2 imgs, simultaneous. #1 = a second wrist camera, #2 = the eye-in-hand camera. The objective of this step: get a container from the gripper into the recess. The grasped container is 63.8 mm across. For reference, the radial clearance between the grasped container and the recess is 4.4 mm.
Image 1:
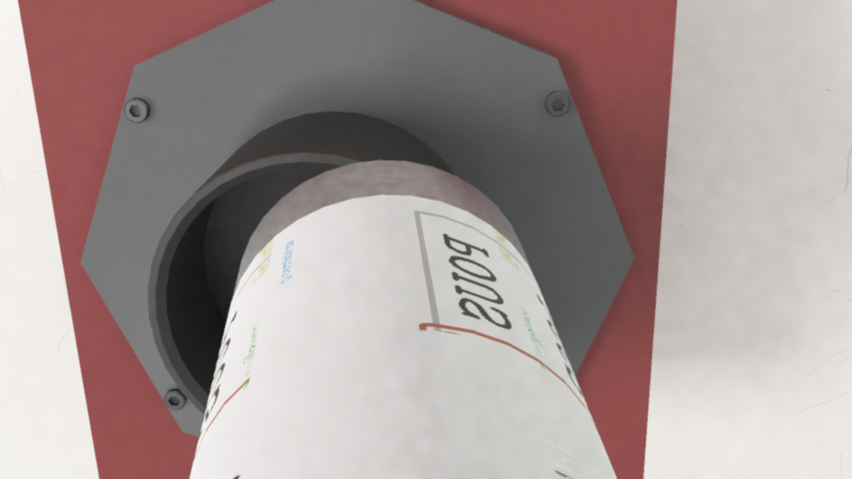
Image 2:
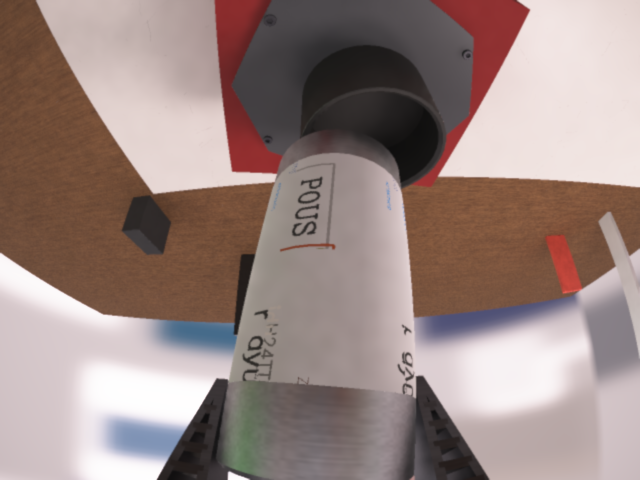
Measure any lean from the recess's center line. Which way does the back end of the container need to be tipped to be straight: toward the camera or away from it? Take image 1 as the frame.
The back end needs to be tipped toward the camera.

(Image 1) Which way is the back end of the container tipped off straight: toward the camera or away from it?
The back end is tipped away from the camera.

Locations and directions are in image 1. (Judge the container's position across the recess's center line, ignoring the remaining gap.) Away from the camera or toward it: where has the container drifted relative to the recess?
Toward it

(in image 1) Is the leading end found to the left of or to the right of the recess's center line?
Right

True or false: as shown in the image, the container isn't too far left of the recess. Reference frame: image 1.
True

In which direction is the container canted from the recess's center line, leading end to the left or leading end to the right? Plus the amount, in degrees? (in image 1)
Left, 8°
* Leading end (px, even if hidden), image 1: (384, 292)
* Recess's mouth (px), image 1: (313, 316)
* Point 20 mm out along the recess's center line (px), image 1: (299, 354)
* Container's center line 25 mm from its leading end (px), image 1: (389, 353)
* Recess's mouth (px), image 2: (374, 150)
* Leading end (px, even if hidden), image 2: (338, 177)
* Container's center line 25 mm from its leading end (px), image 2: (336, 212)
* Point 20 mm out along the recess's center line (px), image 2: (379, 177)
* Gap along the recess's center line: 12.2 mm
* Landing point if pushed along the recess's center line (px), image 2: (337, 161)
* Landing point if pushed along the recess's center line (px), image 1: (388, 272)
